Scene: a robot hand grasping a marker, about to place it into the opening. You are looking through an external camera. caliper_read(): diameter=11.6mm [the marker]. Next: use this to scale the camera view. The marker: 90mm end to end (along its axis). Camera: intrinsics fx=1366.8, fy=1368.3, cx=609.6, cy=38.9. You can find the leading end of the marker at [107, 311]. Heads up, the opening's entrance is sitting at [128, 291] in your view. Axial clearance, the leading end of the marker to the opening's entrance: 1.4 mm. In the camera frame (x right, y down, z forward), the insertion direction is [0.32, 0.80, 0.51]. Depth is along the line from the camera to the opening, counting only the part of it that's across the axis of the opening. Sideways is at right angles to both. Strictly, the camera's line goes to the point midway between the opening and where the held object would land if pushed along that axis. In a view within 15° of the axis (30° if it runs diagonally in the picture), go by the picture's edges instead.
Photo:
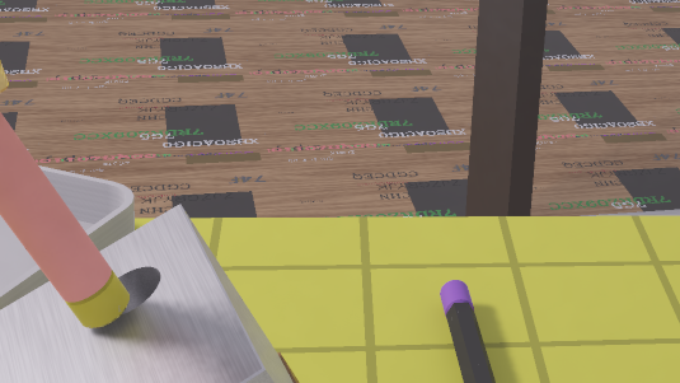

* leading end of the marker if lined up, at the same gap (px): [125, 287]
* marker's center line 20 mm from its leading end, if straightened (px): [60, 246]
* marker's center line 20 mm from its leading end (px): [60, 246]
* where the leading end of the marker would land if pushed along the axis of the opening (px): [110, 315]
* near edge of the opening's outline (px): [139, 305]
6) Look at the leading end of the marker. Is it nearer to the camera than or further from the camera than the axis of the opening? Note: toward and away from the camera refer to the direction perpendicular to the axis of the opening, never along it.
nearer
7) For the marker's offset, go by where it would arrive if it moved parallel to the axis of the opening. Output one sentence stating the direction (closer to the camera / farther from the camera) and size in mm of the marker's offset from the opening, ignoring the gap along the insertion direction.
The marker is 4.5 mm closer to the camera.
